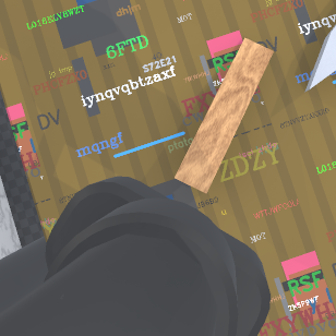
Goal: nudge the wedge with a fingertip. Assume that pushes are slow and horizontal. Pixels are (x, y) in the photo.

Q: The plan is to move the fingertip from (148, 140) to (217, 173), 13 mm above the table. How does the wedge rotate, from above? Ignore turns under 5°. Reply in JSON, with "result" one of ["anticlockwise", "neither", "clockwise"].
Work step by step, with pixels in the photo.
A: In the photo, it goes mostly right.
The center of mass is at (217, 131).
The push's line passes below the center of mass.
Pushing right, below the center of mass, turns it counterclockwise.
Answer: {"result": "anticlockwise"}
